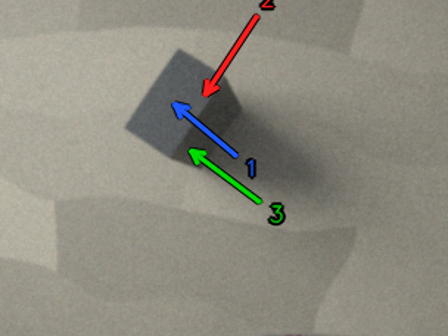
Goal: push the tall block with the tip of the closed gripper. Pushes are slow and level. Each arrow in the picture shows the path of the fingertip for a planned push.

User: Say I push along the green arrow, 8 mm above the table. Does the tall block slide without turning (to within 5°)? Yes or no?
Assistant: No
